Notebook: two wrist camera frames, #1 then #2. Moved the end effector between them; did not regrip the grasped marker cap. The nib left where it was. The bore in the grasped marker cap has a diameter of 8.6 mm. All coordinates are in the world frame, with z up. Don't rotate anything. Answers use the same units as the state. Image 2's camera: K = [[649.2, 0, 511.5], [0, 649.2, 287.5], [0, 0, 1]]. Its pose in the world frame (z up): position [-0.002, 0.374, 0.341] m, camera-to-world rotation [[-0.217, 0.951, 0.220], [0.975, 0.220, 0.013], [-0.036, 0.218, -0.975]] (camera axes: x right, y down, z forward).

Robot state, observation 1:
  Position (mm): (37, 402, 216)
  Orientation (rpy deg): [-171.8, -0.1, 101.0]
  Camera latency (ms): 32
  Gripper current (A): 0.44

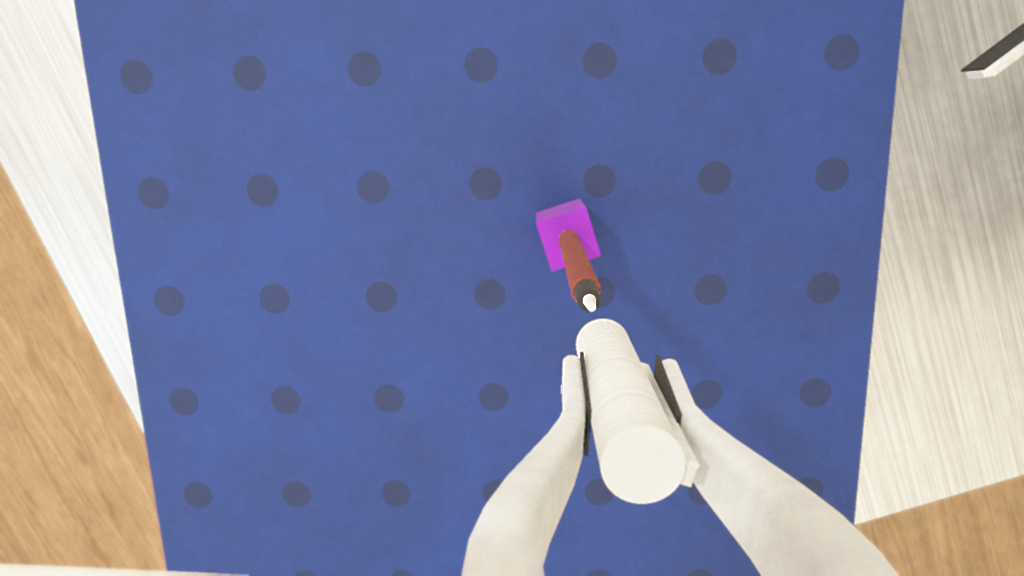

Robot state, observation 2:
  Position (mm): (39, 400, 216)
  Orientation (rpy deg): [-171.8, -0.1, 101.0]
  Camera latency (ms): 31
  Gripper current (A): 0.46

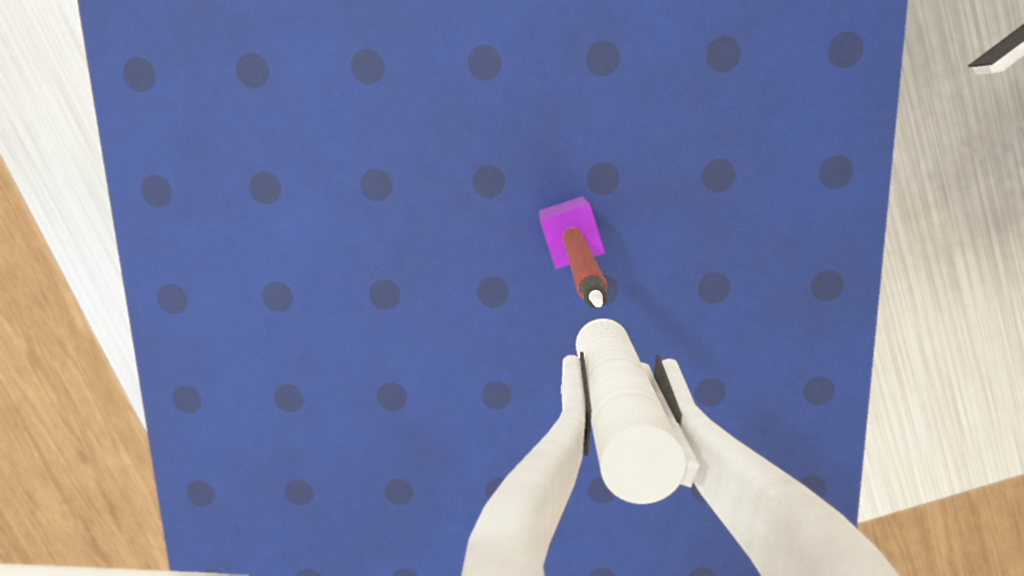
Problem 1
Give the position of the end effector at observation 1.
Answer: (37, 402, 216)
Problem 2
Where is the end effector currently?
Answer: (39, 400, 216)
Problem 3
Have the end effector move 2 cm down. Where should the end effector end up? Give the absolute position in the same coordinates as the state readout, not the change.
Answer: (39, 400, 196)
